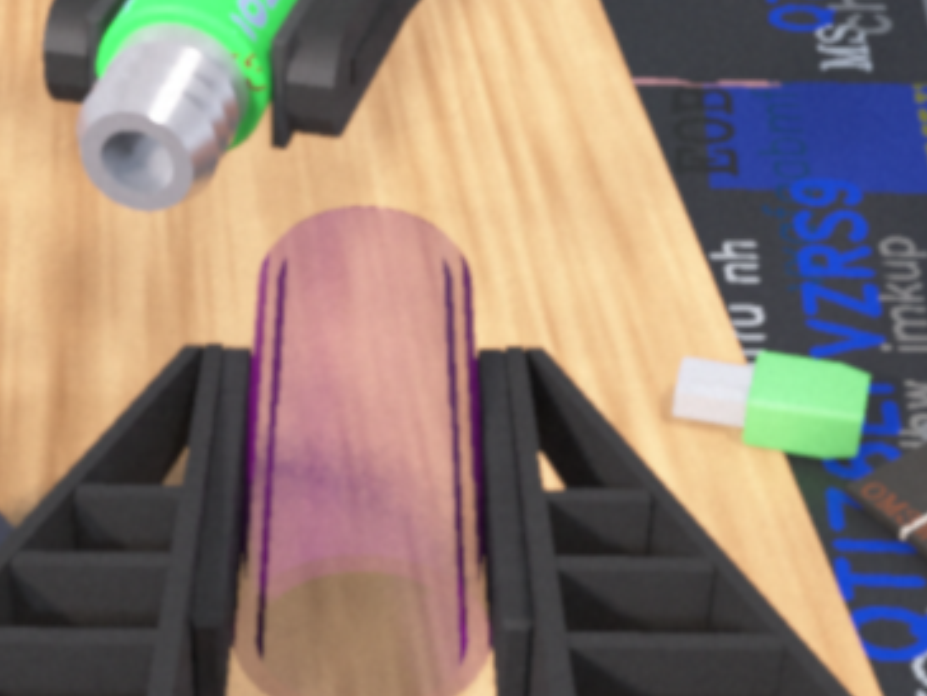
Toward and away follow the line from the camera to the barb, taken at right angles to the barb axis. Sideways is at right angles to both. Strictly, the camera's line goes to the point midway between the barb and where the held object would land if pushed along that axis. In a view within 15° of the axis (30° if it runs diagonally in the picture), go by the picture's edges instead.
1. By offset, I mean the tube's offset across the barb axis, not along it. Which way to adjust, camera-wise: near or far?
Far.
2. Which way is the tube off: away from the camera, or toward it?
toward
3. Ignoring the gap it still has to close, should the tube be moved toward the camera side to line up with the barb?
No
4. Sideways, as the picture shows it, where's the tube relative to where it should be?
Too far right
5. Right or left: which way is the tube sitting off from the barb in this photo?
right
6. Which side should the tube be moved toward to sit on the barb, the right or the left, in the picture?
left
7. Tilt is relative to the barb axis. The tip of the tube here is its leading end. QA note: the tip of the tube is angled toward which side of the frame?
Left
